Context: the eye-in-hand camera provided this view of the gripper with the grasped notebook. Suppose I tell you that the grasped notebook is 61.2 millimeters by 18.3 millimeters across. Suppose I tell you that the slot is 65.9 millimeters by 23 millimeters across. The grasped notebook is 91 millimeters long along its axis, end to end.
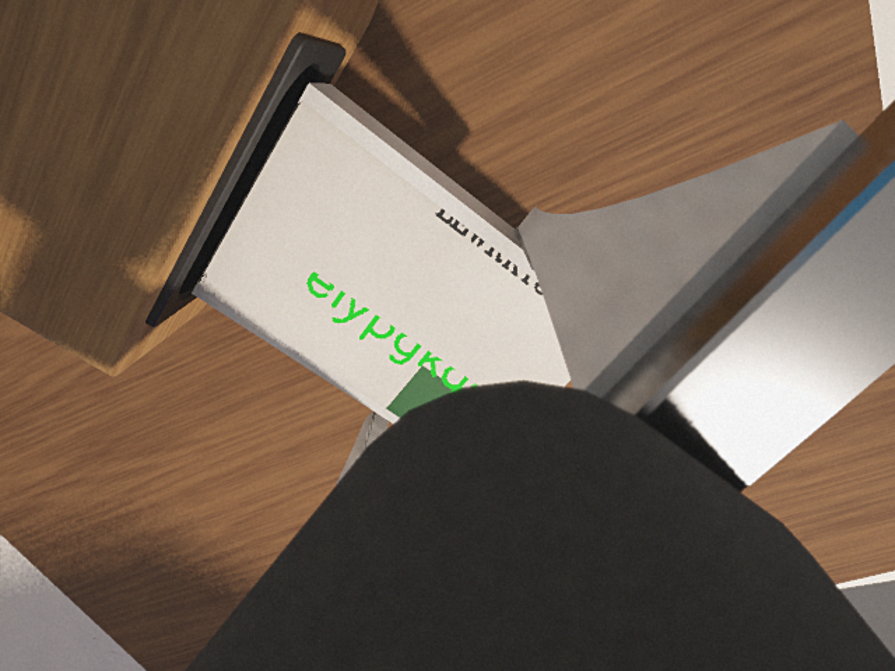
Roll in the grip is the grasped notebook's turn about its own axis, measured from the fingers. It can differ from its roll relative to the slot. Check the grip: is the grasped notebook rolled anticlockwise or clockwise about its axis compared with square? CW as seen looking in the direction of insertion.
anticlockwise
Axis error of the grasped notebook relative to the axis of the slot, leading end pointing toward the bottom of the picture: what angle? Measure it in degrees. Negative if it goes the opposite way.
-0.3
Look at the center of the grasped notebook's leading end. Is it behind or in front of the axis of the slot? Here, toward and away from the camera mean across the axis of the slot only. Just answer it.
behind
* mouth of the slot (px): (250, 190)
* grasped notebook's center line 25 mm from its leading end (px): (343, 254)
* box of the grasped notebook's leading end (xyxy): [197, 84, 323, 287]
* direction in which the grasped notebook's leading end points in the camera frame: [-0.80, -0.57, -0.21]
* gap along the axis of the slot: 1.2 mm
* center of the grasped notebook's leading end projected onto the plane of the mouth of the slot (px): (253, 190)
